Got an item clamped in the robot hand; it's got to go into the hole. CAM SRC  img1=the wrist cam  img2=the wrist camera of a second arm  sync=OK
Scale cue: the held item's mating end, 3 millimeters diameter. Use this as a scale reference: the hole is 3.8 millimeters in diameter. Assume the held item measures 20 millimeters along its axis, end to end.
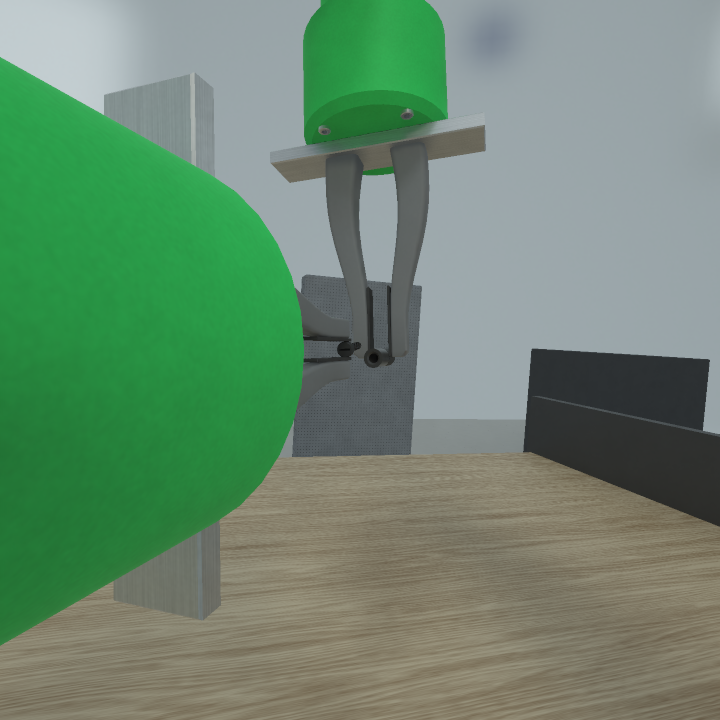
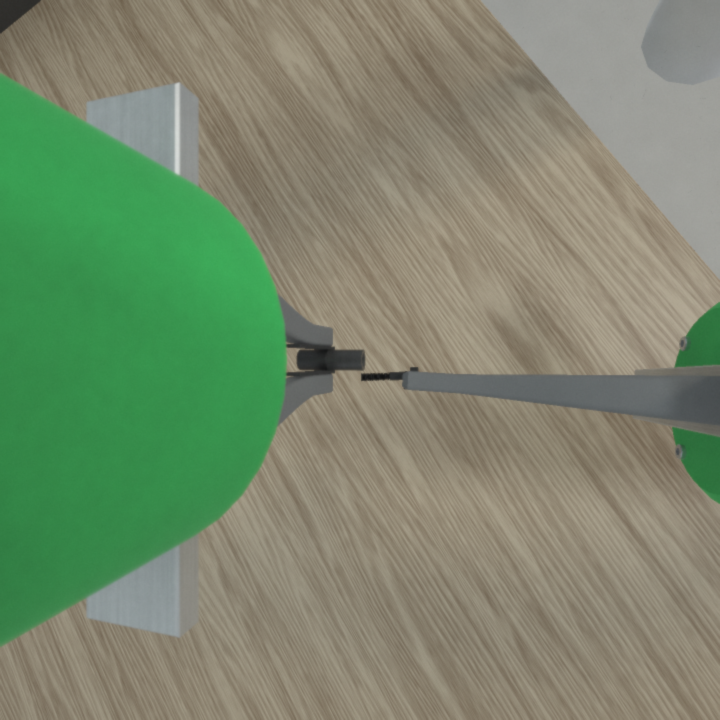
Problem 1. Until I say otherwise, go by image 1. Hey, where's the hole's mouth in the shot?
[373, 358]

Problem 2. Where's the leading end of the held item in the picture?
[357, 345]

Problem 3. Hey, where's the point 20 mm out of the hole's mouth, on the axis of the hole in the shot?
[358, 359]

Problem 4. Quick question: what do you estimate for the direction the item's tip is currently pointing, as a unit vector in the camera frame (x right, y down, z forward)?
[0.23, -0.11, 0.97]

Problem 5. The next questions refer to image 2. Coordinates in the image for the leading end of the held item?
[361, 377]

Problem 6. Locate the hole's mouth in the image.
[363, 360]

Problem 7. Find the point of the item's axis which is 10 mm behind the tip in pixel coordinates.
[390, 376]

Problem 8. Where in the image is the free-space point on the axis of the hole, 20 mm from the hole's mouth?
[419, 360]

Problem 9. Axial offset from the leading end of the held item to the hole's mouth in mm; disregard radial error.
0 mm

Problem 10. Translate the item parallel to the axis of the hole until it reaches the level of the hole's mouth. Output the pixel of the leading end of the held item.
[360, 377]

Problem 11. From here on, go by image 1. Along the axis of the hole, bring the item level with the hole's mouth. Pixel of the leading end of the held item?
[357, 345]

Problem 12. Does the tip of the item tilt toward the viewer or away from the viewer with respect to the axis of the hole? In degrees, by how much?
3° away

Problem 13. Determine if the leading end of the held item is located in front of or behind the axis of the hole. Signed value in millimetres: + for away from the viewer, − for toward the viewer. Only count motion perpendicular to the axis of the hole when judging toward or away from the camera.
+6

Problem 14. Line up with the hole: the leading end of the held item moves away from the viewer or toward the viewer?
toward

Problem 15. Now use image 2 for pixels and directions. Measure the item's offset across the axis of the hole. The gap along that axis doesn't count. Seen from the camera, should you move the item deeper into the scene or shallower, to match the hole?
Deeper
